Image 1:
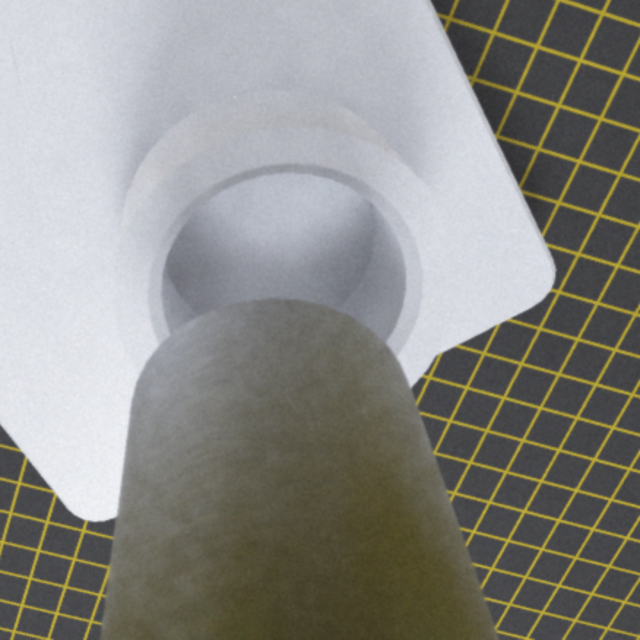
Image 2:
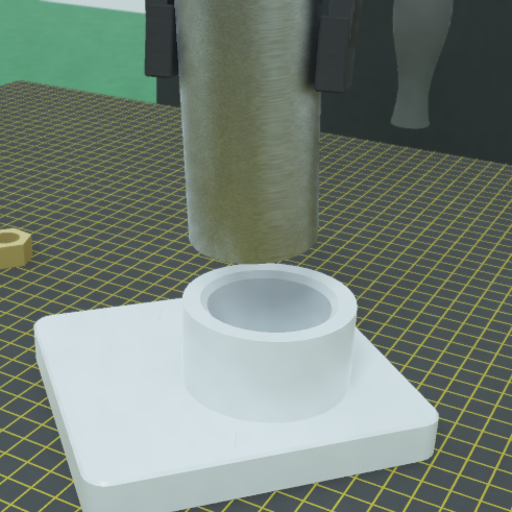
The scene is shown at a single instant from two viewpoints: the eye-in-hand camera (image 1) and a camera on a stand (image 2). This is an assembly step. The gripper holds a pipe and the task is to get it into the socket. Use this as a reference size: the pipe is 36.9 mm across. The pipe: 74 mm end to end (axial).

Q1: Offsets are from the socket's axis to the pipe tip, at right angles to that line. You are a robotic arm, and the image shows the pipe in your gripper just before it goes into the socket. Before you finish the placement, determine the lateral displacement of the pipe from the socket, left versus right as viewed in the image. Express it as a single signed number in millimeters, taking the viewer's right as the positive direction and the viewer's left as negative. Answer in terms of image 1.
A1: -6.2 mm
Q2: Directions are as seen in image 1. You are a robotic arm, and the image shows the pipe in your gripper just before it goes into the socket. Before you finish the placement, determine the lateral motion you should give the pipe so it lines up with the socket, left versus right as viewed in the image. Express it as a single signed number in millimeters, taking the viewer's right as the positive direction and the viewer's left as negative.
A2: +6.2 mm
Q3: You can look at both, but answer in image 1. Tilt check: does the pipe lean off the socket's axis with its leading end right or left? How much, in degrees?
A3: 3.5° right
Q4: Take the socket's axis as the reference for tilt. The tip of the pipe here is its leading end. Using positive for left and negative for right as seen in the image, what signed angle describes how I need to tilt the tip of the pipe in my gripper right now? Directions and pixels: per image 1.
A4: 3.5°
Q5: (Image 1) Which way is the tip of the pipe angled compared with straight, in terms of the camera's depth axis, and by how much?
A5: Toward the camera, 4.3°
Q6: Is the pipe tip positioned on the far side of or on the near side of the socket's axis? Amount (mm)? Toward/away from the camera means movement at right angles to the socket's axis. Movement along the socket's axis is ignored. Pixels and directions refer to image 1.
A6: 5.8 mm to the far side
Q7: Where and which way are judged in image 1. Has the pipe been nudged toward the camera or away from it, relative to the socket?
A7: Away from it
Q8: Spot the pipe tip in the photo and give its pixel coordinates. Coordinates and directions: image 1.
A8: (269, 420)
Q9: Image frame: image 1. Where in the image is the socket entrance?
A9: (284, 296)
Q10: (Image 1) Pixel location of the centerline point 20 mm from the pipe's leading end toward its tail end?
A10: (280, 528)
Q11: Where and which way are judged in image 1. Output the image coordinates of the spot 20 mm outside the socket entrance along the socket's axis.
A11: (303, 357)
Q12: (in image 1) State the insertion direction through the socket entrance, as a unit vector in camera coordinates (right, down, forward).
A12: [0.01, -0.40, 0.92]
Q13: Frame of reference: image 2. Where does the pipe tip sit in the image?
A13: (253, 233)
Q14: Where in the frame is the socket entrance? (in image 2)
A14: (269, 299)
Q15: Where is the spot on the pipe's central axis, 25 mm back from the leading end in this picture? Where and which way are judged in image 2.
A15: (251, 150)
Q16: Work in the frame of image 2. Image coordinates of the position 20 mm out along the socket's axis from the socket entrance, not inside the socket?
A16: (272, 238)
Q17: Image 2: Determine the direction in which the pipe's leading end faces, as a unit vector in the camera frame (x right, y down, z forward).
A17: [0.04, 0.87, 0.50]
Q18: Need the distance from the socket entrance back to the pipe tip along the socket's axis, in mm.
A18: 24.0
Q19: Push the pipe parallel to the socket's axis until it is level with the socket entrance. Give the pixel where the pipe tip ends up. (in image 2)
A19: (250, 307)
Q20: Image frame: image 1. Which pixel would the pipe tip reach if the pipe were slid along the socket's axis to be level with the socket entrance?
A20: (253, 339)
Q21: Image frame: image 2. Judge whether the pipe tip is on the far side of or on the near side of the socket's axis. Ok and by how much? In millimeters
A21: 6.4 mm to the near side
